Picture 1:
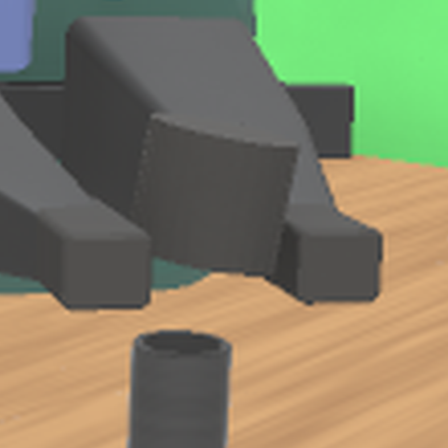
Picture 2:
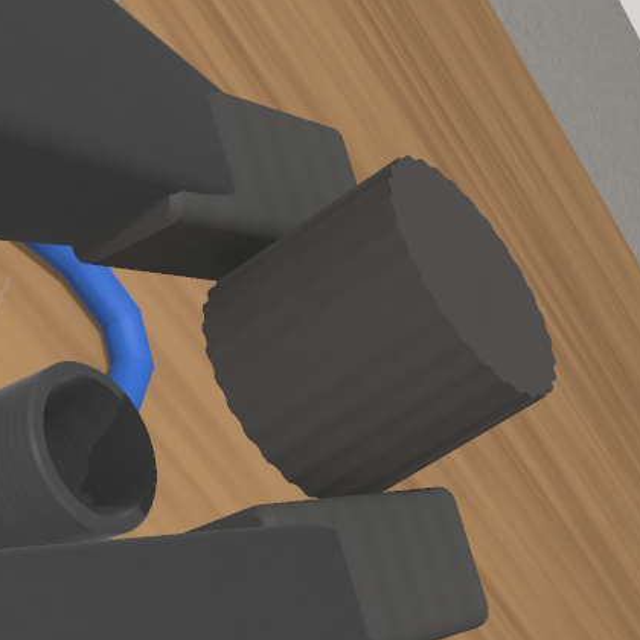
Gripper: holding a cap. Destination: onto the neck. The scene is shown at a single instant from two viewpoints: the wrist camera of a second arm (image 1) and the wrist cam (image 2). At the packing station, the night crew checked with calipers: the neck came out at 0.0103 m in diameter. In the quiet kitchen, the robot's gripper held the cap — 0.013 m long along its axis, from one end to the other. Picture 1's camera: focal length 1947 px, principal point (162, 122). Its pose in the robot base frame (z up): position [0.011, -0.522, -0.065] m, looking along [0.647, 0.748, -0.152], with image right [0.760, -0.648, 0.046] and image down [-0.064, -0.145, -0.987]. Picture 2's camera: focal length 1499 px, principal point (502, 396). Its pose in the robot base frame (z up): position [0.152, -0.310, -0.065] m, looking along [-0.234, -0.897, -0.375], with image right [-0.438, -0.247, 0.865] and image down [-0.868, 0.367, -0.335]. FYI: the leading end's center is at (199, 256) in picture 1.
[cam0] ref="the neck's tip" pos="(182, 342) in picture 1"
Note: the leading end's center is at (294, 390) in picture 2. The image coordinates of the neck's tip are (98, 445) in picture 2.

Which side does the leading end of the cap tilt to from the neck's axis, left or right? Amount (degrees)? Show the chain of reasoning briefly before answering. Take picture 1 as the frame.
Leading end at (199, 256)
10 mm back along its center line: (220, 157)
If it were straight, that would be at (204, 156)
The difference has a component of 15.4 px right
At about 10.21 px/mm, that's 15.4 / 10.21 = 1.5 mm
Its rear end leans asin(1.5 / 10) = 9° that way, so its leading end points left
Answer: Left, 9 deg
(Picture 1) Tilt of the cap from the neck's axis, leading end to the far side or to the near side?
Near side
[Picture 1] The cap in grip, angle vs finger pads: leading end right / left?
Left
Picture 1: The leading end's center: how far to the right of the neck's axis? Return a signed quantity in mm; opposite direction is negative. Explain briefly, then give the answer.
Leading end at (199, 256), neck at (182, 342)
Gap along the axis ≈ 10.2 mm
Pushed straight on, it lands at (194, 356)
Its miss has a component of 13.2 px right
Scale that way ≈ 9.93 px/mm
Offset = 13.2 / 9.93 = 1.3 mm
Answer: 1.3
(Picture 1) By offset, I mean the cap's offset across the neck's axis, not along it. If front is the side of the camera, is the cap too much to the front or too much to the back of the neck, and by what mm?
Too much to the front, 4.9 mm.
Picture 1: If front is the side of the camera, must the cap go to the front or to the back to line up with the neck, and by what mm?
To the back, 4.9 mm.
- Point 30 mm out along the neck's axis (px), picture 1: (196, 50)
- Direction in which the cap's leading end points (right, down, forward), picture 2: [-0.81, 0.48, 0.34]
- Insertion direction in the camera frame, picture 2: [-0.86, 0.34, 0.37]
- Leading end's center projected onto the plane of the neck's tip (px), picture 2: (154, 448)
